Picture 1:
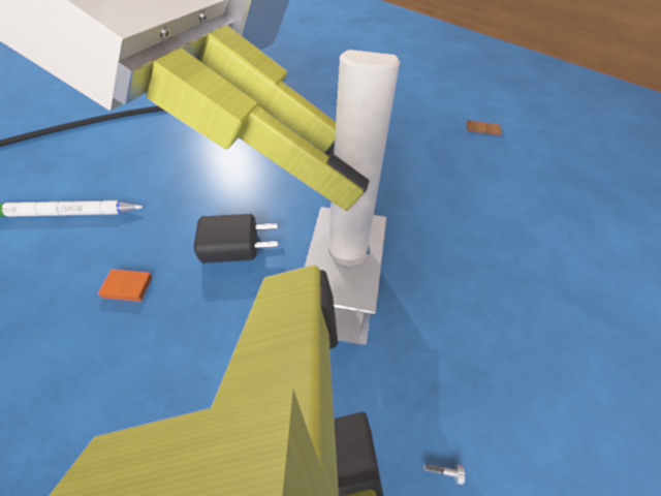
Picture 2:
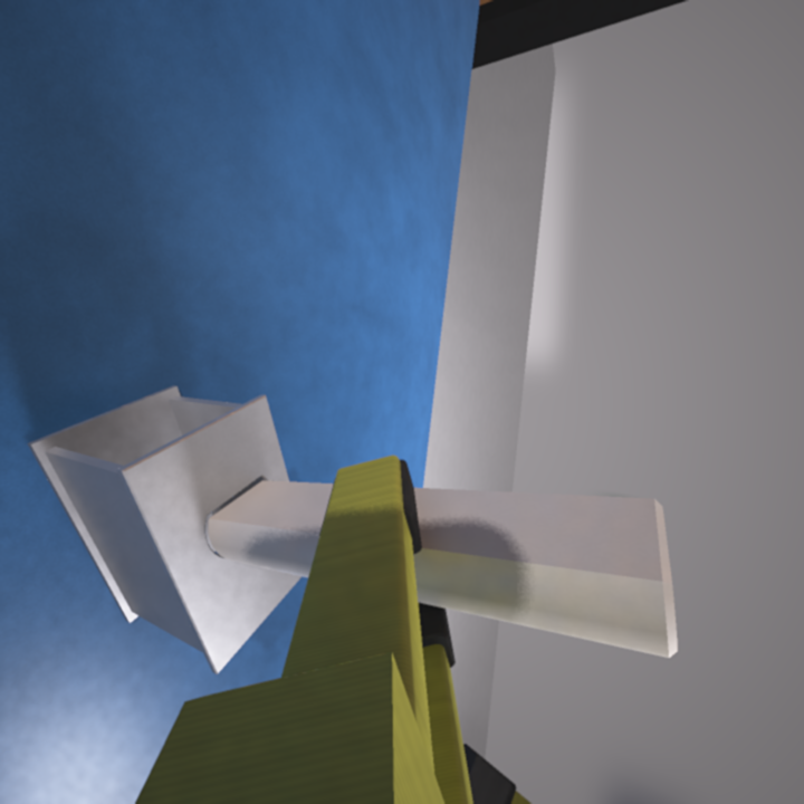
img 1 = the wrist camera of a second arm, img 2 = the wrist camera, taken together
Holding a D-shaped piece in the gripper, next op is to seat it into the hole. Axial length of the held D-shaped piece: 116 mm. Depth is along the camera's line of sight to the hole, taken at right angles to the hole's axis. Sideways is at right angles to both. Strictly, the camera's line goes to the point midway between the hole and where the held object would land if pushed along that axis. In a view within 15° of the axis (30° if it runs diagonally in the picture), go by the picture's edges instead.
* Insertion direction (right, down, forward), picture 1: [-0.03, 0.59, 0.80]
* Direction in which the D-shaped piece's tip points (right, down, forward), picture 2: [-0.85, 0.07, 0.52]
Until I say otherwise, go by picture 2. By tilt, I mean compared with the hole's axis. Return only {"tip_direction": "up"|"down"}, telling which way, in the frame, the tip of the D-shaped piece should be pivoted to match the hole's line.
{"tip_direction": "up"}
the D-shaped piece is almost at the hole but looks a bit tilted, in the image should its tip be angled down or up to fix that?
its tip should be angled up.
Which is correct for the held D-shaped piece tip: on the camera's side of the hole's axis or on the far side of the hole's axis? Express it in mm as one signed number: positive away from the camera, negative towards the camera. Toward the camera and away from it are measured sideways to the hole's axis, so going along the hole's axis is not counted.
-0.7
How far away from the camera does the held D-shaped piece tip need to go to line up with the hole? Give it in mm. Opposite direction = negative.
0.7
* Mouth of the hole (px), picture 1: (349, 248)
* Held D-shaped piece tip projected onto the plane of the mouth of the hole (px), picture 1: (347, 248)
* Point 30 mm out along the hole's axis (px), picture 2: (314, 536)
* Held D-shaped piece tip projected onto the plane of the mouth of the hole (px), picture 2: (240, 516)
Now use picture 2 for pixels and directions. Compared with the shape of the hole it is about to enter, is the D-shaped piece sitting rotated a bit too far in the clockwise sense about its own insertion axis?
Yes
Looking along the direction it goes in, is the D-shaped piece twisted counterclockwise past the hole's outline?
No.
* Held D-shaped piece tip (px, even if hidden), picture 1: (347, 247)
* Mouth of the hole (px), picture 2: (243, 514)
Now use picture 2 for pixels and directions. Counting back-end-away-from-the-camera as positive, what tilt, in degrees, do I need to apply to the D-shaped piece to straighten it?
8 degrees
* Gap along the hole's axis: 1.4 mm
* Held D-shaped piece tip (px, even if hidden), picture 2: (243, 517)
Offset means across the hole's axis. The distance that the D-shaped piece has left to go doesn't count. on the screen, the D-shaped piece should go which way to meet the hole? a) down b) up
b
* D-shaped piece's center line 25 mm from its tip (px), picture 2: (297, 524)
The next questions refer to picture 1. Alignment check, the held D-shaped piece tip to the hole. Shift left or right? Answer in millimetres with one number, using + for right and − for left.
1.1
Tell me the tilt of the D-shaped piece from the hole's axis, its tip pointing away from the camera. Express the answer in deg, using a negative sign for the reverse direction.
-10
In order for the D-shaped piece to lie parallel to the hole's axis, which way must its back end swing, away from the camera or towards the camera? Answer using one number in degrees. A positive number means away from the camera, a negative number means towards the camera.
-10
